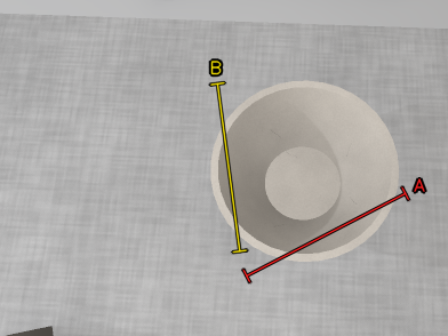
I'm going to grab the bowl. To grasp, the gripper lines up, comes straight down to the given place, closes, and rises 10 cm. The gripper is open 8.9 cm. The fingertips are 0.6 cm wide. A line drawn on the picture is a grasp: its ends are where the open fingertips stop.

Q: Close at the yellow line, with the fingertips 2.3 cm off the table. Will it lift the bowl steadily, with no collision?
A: No
